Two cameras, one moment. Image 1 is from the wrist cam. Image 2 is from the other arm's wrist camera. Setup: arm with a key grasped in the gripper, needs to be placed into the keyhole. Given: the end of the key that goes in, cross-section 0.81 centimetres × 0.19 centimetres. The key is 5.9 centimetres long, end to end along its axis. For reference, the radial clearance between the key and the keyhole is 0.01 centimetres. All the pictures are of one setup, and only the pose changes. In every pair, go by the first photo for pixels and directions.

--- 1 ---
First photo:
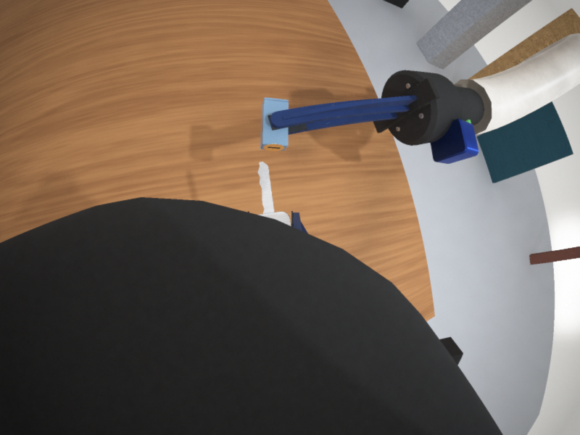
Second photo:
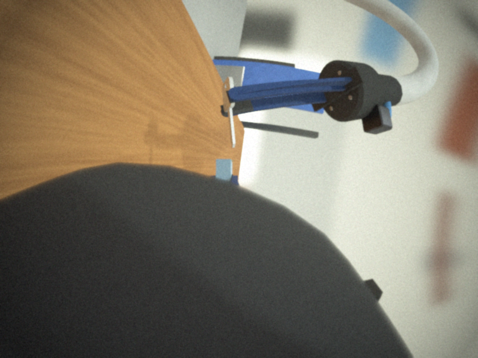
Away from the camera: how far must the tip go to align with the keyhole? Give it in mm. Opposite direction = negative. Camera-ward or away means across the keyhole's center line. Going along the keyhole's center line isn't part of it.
7.6
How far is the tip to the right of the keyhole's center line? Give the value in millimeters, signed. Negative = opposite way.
-8.1
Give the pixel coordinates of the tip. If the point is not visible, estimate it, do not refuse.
(261, 162)
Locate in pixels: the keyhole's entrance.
(273, 147)
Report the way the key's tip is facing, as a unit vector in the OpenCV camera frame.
[-0.13, -0.99, -0.10]

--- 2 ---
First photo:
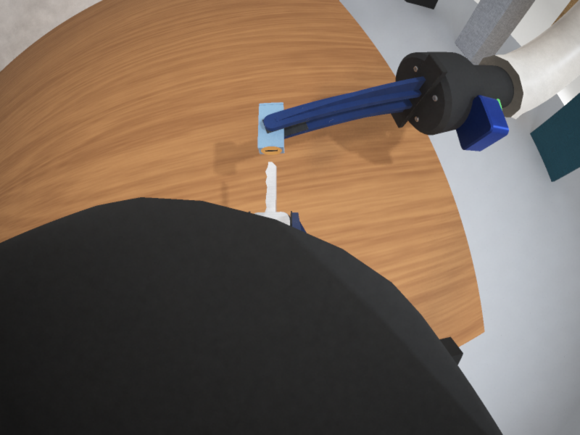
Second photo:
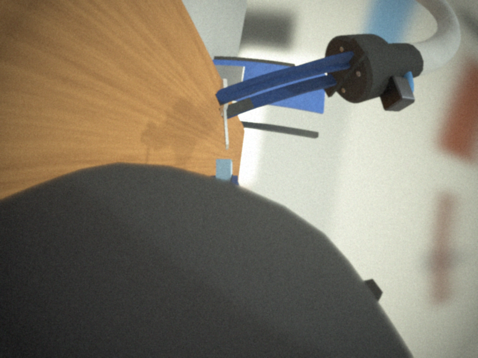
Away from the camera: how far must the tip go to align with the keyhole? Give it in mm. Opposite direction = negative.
1.6
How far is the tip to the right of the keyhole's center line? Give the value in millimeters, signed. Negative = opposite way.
-0.6
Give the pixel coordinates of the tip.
(270, 162)
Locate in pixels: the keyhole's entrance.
(271, 150)
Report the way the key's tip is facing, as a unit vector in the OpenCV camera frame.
[-0.01, -1.00, 0.04]

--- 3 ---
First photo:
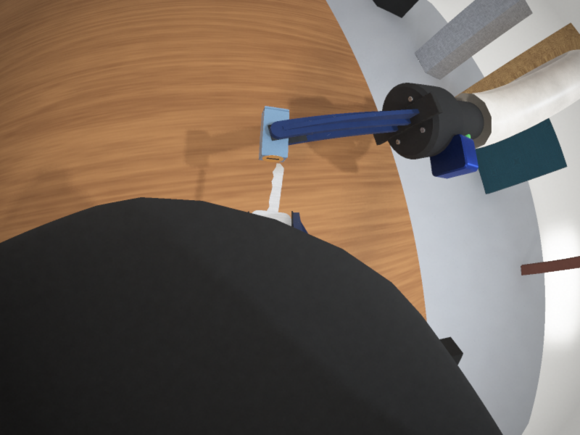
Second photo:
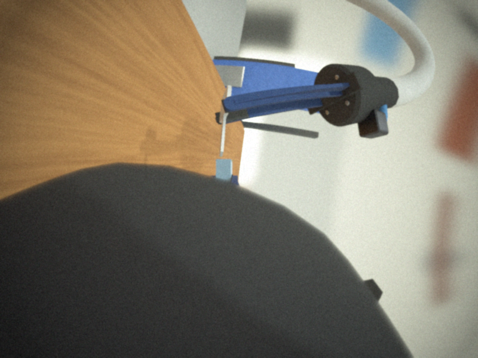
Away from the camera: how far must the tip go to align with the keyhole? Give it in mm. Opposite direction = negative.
-3.5
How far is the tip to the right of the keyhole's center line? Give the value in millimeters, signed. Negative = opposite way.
3.8
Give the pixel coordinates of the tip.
(278, 163)
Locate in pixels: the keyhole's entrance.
(272, 158)
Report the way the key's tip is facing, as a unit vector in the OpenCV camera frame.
[0.11, -0.98, 0.14]
